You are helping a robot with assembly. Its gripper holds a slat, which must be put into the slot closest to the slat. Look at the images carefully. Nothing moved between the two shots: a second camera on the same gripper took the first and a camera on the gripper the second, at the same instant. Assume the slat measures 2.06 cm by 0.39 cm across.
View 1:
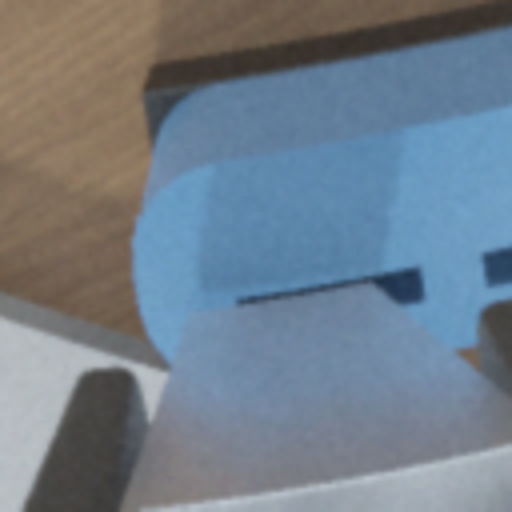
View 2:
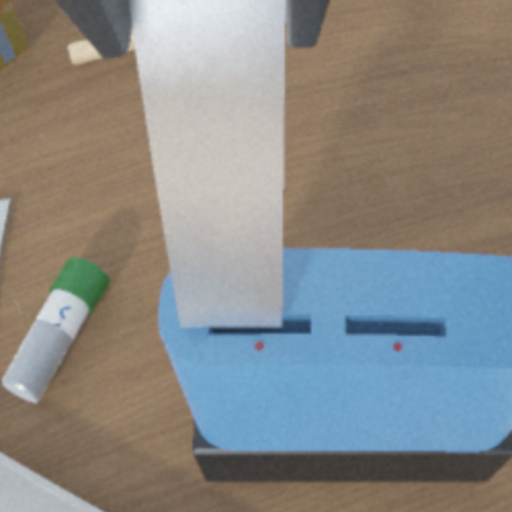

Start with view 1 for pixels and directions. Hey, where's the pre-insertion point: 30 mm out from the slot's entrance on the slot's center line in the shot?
[357, 397]
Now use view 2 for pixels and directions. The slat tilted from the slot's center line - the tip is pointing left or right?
Left
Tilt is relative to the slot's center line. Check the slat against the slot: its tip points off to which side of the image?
Left
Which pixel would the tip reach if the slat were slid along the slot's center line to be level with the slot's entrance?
[232, 324]
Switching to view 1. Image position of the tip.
[282, 315]
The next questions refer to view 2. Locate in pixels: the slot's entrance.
[259, 324]
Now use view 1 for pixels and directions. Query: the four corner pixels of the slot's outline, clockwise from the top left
[235, 298], [421, 265], [426, 301], [242, 334]
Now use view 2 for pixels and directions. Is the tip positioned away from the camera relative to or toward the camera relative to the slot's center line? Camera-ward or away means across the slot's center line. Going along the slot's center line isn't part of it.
Away
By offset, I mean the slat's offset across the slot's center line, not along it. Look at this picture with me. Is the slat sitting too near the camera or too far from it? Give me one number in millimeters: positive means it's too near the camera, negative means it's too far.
-0.9 mm
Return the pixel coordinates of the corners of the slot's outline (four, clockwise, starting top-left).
[209, 315], [311, 314], [311, 334], [208, 335]
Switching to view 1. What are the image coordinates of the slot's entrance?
[331, 301]
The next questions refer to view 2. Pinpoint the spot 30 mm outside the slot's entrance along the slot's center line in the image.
[251, 242]
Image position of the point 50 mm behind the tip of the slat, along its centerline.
[215, 111]
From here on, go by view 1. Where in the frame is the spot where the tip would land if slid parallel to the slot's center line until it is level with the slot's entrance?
[282, 309]
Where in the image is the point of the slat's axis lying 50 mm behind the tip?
[304, 384]
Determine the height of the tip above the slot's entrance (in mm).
2.0 mm
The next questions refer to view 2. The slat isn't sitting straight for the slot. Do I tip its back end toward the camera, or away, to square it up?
Toward
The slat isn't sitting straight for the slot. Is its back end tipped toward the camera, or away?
Away
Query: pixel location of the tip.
[231, 320]
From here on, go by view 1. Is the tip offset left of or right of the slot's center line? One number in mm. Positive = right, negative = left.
-5.7
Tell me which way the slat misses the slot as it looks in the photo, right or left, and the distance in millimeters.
Left, 5.7 millimeters
